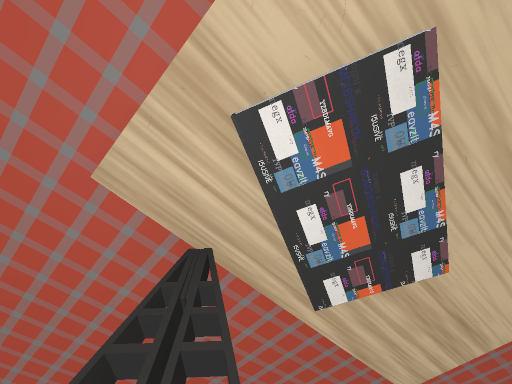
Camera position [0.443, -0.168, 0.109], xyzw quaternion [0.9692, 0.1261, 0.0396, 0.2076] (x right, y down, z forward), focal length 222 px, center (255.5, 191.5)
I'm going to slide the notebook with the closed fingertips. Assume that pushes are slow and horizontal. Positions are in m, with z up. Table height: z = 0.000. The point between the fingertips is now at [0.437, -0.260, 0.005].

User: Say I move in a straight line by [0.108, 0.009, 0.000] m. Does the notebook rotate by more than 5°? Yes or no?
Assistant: Yes

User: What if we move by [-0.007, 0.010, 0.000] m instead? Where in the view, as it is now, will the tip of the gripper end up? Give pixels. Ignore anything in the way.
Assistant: [190, 239]

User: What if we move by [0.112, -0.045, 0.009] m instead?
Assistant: [349, 346]
